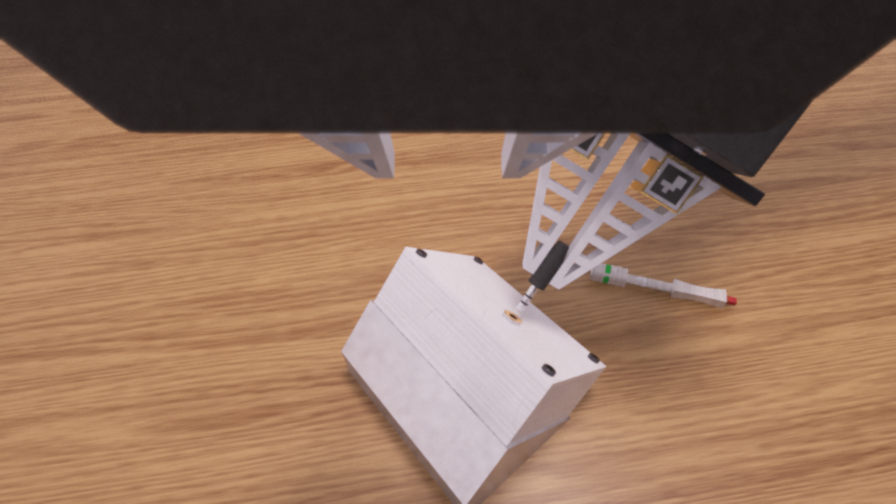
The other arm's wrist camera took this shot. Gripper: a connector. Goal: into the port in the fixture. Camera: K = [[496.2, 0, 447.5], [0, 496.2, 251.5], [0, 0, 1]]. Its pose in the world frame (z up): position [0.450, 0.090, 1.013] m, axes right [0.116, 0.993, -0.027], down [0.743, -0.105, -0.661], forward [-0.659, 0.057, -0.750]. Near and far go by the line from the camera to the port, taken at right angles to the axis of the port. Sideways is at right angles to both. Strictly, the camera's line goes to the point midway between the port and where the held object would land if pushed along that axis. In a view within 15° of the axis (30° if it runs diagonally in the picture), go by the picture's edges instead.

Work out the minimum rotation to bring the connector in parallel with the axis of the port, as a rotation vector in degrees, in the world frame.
[0, 0, 0]
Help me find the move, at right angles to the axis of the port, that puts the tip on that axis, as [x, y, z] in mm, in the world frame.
[1.3, -1.5, 1.8]
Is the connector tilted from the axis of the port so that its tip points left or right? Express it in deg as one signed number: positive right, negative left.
0
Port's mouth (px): (513, 316)
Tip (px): (518, 310)
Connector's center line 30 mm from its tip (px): (556, 254)
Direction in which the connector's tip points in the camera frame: [-0.50, 0.83, 0.27]
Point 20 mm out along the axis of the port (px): (538, 279)
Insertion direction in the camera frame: [-0.50, 0.82, 0.27]
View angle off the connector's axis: 73 degrees
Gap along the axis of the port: 3 mm
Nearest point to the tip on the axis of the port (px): (516, 311)
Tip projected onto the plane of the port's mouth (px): (515, 316)
